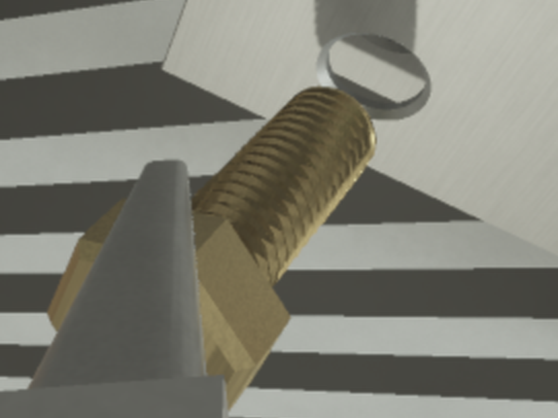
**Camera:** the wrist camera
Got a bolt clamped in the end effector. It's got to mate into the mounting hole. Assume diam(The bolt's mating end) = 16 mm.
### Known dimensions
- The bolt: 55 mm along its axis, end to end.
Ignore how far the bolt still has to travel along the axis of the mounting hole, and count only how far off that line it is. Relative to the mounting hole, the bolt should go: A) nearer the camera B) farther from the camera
A
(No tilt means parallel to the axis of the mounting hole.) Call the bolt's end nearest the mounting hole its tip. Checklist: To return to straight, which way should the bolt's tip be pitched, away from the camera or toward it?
The tip should be pitched 13.3° toward the camera.
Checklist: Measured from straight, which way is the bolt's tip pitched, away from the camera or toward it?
The tip is pitched 13.3° away from the camera.
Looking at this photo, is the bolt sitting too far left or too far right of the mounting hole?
It's sitting too far left.
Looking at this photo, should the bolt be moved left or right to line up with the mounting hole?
It should be moved right.
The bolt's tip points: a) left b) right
b
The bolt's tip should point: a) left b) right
a
